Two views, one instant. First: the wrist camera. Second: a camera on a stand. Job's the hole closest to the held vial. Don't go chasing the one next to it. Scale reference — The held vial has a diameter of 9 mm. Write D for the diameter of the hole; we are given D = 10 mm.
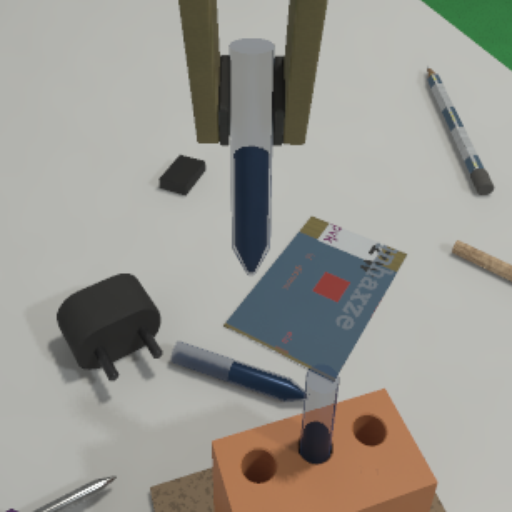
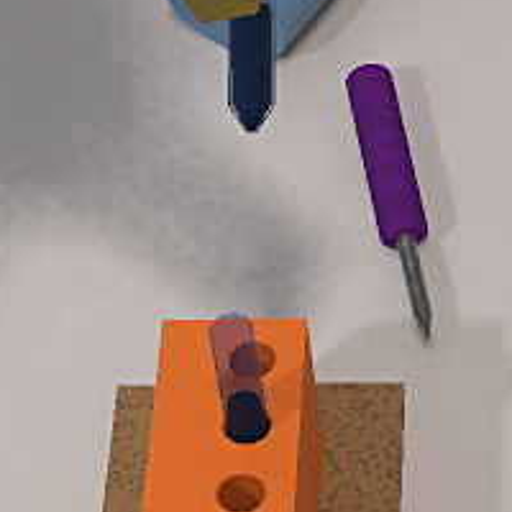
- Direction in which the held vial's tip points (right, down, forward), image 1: [-0.01, 0.90, 0.45]
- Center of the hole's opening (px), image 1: (258, 464)
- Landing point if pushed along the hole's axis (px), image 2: (284, 354)

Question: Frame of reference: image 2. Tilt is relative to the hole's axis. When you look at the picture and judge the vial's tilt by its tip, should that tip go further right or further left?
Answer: The tip should go further right.
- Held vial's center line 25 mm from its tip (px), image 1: (251, 184)
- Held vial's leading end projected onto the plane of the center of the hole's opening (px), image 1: (248, 444)
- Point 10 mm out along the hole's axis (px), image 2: (247, 329)

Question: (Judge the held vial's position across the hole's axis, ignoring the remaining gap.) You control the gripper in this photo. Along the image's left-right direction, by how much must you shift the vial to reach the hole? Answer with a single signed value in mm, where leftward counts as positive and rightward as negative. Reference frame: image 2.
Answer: +6.9 mm

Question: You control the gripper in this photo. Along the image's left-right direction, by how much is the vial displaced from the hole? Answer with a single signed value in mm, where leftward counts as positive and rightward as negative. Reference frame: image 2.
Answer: -6.9 mm
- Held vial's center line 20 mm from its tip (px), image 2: (251, 60)
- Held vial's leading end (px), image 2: (251, 130)
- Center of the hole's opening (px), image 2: (252, 358)
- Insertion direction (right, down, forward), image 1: [-0.01, 0.85, 0.53]
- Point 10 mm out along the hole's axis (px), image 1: (259, 444)
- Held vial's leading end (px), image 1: (250, 272)

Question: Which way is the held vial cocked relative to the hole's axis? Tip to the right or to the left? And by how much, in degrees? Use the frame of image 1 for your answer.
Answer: Right, 1°
